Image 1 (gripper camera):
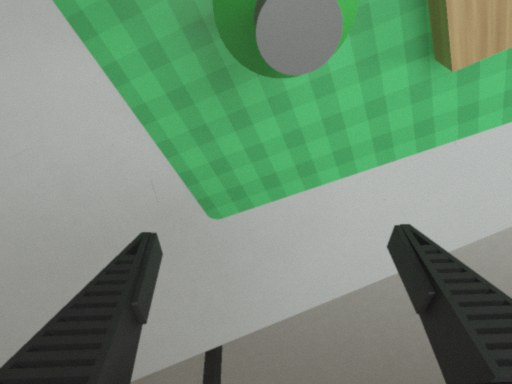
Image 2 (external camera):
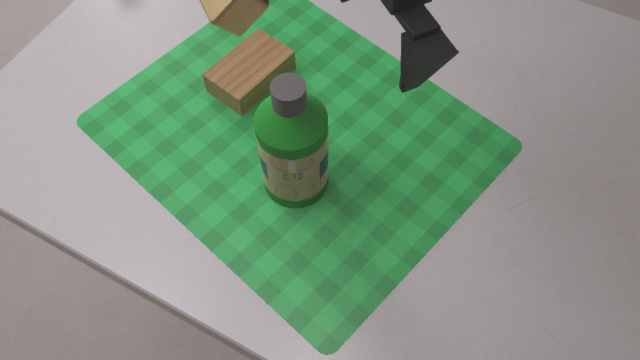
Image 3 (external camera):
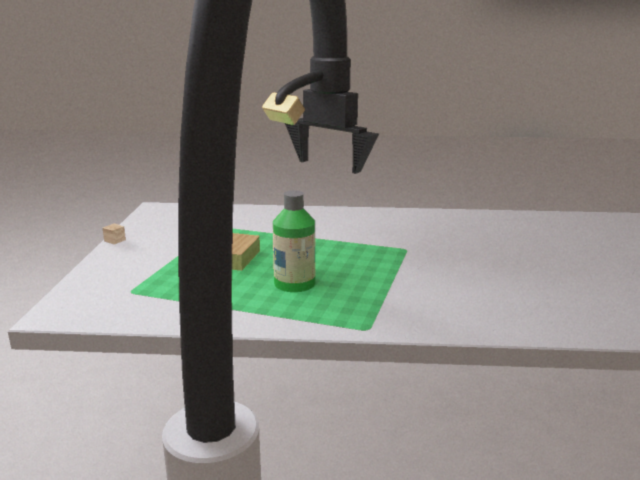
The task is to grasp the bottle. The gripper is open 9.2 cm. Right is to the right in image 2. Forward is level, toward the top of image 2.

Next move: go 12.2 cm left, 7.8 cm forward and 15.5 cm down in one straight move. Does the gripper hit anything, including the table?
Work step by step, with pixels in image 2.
Path of the gripper's tip: (376, 40) to (244, 91)
Height above the table: 16.5 cm to 1.0 cm
After 9.3 cm, a finger hits the bottle at (324, 108).
Answer: Yes.
